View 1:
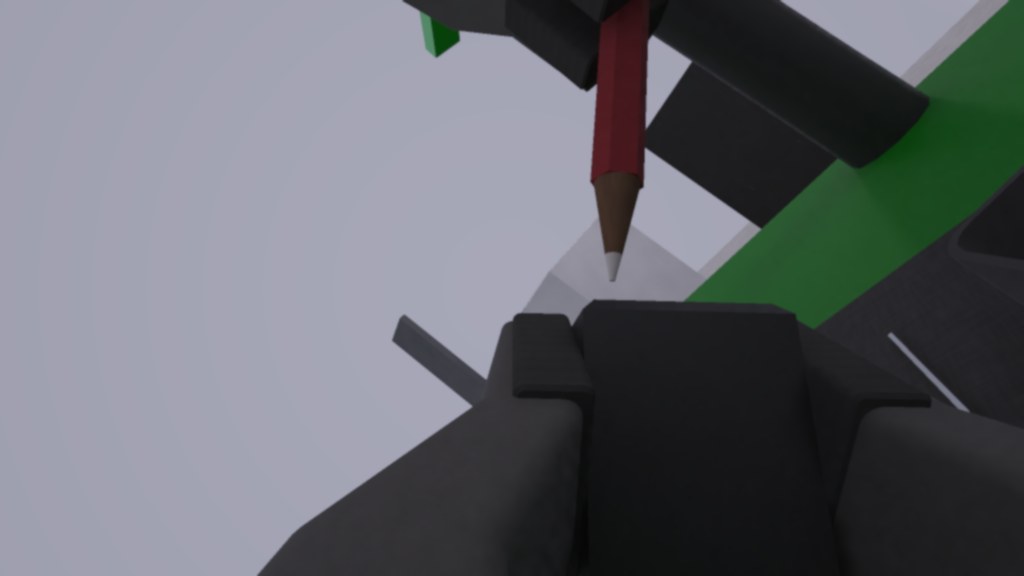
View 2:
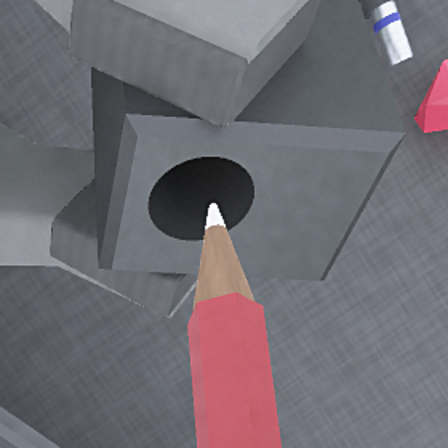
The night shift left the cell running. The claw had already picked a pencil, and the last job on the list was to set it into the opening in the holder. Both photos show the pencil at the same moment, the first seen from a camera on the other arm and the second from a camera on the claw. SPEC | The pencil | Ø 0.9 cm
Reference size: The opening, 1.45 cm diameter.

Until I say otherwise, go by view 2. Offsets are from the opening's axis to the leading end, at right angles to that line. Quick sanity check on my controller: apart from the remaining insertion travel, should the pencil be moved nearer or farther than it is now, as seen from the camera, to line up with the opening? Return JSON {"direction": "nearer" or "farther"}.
{"direction": "farther"}
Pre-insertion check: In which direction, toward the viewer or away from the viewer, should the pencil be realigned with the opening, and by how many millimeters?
Away from the viewer, 4.2 mm
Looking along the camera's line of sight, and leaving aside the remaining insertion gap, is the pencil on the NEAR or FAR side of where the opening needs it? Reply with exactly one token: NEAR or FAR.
NEAR
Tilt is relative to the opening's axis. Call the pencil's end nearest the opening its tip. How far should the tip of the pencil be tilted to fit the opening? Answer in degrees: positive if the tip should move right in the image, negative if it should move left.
-1.9°
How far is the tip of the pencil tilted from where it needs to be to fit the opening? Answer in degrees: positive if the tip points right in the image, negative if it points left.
+1.9°
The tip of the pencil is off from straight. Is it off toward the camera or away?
toward
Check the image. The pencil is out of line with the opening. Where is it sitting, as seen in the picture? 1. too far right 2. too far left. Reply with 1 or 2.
1
